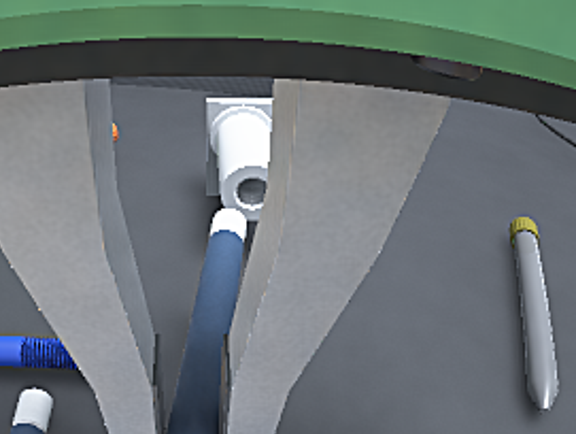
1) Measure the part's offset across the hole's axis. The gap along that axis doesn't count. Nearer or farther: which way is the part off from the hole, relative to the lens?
Nearer
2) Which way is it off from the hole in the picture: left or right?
Left
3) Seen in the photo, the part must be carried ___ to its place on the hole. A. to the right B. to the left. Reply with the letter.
A
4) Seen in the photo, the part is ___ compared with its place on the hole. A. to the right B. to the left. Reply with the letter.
B
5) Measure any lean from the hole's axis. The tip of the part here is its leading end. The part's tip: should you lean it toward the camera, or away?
toward
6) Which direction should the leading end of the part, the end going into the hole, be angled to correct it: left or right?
left
